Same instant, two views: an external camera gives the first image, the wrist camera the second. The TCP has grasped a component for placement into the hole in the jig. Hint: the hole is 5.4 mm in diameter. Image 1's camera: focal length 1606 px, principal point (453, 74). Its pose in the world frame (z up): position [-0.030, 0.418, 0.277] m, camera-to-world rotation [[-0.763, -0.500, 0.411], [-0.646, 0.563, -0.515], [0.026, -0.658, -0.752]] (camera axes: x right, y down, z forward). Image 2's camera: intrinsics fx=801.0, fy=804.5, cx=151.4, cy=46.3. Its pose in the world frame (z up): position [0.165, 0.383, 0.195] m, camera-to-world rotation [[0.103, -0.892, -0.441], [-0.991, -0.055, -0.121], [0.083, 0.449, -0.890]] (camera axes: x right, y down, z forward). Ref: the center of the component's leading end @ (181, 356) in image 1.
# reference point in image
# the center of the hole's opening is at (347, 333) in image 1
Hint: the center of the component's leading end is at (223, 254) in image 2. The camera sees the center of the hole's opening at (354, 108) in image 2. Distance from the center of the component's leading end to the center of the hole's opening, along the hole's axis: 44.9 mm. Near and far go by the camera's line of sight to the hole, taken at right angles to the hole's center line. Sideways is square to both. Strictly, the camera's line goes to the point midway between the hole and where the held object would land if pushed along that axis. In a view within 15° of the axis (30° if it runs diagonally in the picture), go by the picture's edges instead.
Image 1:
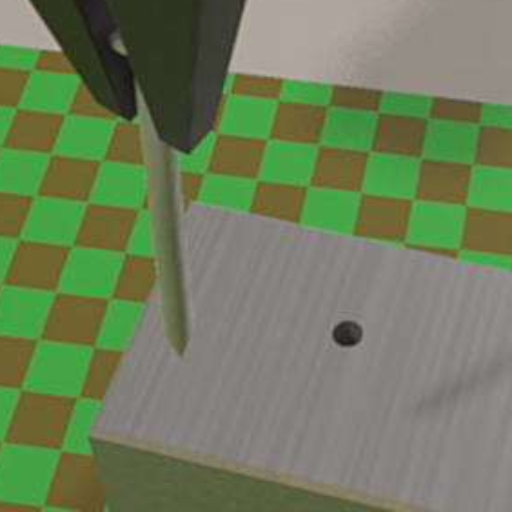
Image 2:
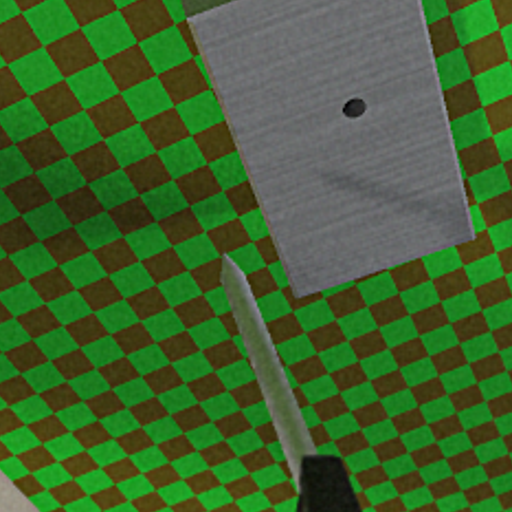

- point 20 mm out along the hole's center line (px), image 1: (344, 267)
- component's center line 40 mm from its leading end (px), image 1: (160, 154)
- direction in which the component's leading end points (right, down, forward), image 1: [-0.05, 0.72, 0.69]
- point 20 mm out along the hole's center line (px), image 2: (383, 158)
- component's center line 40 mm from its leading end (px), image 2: (299, 448)
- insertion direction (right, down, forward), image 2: [-0.08, -0.45, 0.89]
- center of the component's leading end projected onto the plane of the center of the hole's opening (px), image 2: (191, 120)
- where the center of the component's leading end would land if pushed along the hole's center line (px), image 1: (210, 506)

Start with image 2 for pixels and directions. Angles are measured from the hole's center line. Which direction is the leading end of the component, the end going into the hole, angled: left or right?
left

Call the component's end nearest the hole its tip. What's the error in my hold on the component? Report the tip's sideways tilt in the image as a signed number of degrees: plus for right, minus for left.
-5.4°

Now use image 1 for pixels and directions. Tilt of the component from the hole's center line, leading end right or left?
left

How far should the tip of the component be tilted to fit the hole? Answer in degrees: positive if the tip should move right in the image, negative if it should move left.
+2.5°

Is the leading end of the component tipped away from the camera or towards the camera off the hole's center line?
towards
